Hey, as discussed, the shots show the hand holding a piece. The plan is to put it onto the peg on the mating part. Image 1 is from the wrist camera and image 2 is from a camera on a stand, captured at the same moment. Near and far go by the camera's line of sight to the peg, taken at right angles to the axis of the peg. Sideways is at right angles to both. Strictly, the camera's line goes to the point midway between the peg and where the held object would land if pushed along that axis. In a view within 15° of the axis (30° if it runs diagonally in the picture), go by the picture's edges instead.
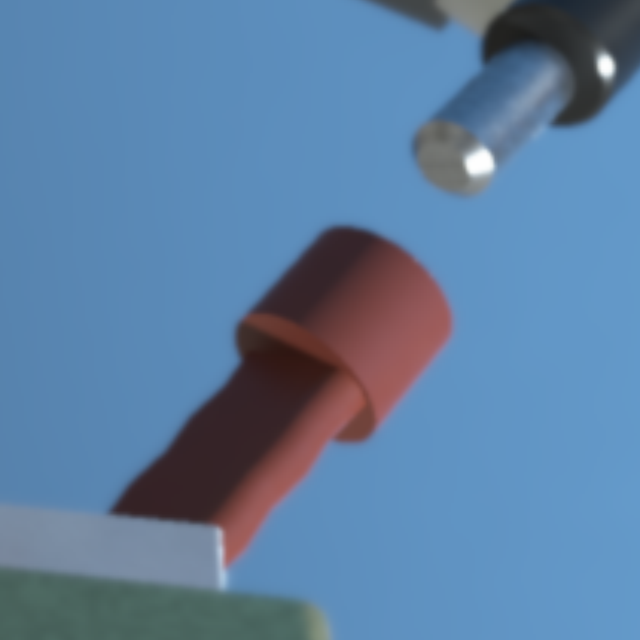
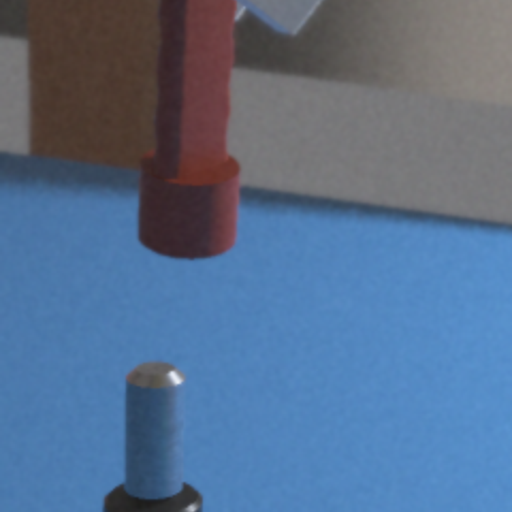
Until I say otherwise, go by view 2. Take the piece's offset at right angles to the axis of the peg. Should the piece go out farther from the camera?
No
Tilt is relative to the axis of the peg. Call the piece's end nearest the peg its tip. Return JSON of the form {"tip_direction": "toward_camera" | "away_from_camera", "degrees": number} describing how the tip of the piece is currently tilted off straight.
{"tip_direction": "away_from_camera", "degrees": 10.0}
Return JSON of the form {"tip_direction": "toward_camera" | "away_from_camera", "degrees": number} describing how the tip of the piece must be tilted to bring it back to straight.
{"tip_direction": "toward_camera", "degrees": 10.0}
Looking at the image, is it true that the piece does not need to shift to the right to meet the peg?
Yes
